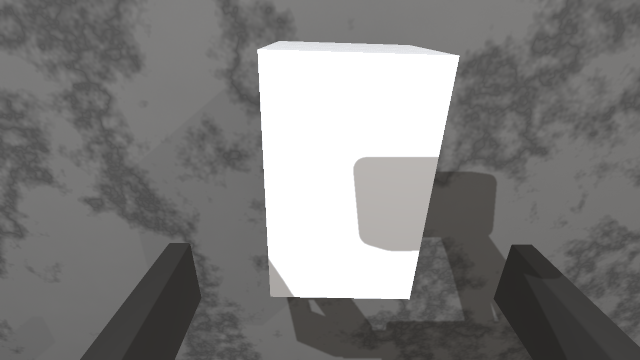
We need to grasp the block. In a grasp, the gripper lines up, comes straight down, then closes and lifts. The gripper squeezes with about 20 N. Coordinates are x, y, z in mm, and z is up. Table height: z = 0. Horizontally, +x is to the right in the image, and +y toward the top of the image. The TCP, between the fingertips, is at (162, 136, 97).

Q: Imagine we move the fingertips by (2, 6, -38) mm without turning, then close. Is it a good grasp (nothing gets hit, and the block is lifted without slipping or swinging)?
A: Yes

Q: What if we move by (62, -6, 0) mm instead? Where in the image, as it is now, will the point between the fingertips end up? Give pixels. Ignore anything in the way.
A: (545, 286)

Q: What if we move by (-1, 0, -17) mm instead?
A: (342, 240)

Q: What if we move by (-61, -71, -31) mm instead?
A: (213, 340)
